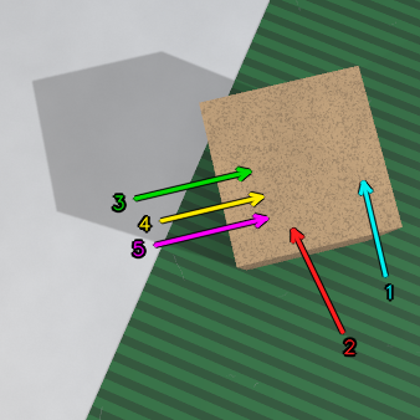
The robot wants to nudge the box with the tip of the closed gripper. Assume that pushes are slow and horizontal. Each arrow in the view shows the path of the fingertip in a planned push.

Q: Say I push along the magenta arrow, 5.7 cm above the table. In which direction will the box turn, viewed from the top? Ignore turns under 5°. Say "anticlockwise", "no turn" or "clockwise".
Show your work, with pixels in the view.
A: The push goes from (155, 244) to (265, 218).
In the view, it goes mostly right.
The center of mass is at (295, 181). Projected to the push's height, it's at (296, 177).
The push's line passes below the center of mass.
Pushing right, below the center of mass, turns it counterclockwise.
Answer: anticlockwise
